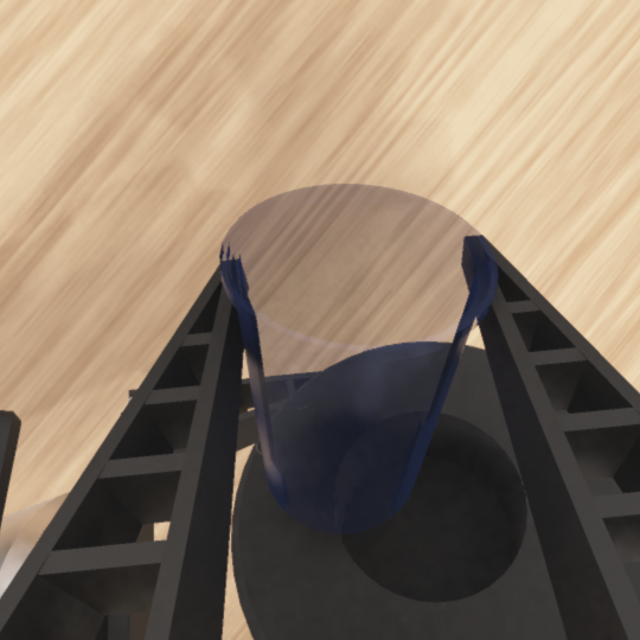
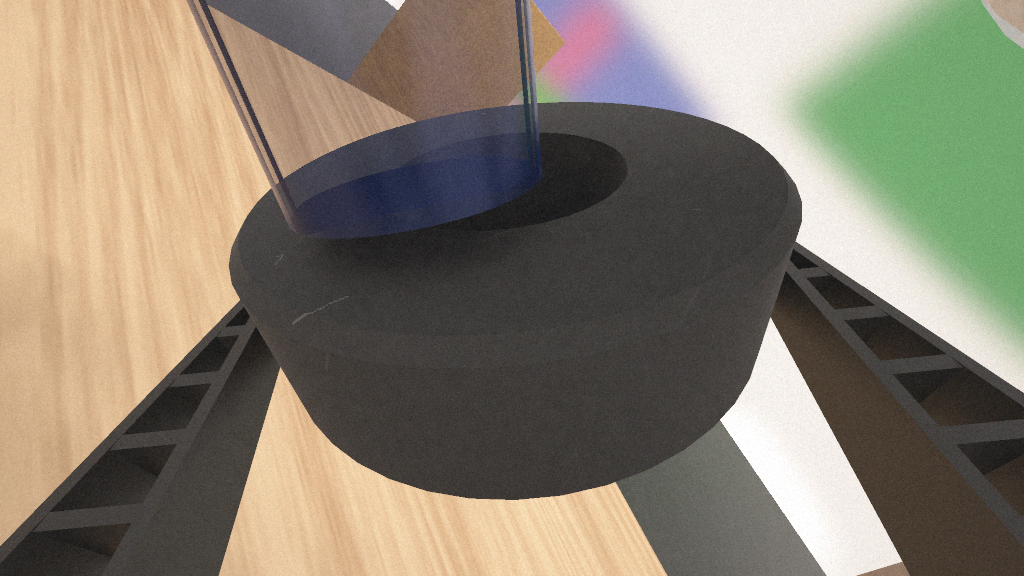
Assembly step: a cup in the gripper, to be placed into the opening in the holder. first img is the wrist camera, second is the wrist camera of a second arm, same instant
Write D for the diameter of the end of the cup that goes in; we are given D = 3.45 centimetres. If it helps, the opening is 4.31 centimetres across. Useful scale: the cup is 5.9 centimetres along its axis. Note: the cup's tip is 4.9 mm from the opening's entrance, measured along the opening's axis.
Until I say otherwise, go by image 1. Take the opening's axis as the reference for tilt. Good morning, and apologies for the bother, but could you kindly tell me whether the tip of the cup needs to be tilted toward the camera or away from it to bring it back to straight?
Away
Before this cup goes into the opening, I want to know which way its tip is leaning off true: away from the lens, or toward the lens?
Toward the lens
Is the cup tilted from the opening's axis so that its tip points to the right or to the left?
Left
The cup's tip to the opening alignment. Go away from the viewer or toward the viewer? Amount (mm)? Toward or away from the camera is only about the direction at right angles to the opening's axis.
7.4 mm toward
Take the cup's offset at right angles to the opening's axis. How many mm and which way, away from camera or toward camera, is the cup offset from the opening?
7.4 mm away from the camera.
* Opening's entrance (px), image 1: (427, 494)
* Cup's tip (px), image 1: (341, 459)
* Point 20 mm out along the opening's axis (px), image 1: (430, 451)
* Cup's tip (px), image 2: (419, 191)
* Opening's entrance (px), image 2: (502, 171)
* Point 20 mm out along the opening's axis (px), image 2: (487, 42)
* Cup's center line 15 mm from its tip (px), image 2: (389, 72)
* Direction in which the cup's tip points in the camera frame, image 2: [0.15, 0.88, 0.45]
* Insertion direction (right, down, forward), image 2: [0.10, 0.80, 0.59]
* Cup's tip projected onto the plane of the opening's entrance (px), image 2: (426, 222)
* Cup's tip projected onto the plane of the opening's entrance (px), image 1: (343, 468)
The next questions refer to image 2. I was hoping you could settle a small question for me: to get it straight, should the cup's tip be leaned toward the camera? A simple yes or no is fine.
No
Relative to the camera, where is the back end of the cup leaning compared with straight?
Away from the camera
